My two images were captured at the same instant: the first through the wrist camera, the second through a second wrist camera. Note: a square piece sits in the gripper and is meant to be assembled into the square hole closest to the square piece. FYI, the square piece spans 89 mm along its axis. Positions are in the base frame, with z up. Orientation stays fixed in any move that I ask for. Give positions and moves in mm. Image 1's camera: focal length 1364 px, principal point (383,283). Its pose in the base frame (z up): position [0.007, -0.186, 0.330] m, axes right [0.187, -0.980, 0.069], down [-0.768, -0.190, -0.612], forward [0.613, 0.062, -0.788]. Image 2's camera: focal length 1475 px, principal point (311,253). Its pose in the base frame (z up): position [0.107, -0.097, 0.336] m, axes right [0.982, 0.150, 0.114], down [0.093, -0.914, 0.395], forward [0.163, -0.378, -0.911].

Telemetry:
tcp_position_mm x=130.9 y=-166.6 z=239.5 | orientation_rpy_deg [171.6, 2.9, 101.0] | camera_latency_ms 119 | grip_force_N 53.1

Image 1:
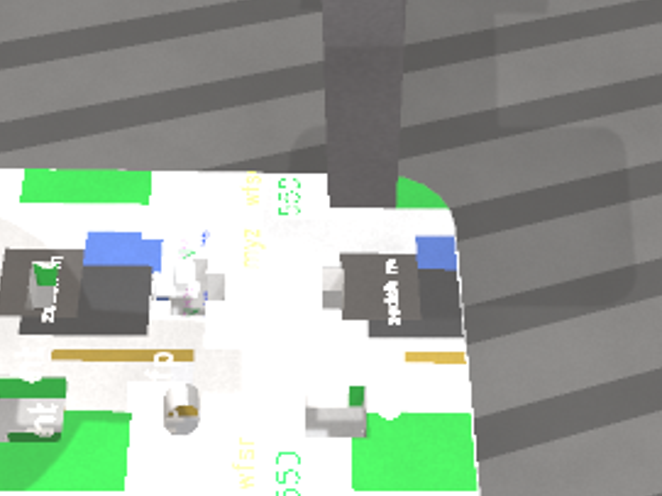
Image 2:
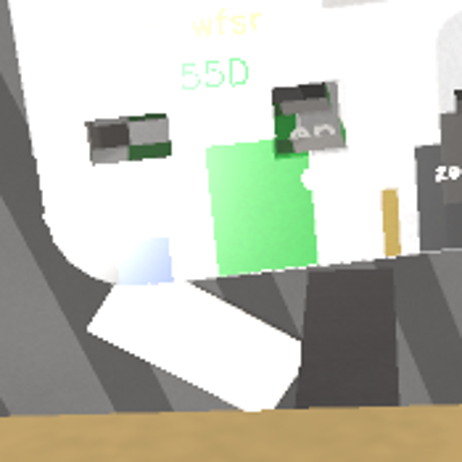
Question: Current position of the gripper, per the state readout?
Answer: x=130.9 y=-166.6 z=239.5

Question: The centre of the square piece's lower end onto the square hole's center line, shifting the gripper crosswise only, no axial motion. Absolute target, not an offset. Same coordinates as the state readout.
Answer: x=133.2 y=-164.9 z=239.5
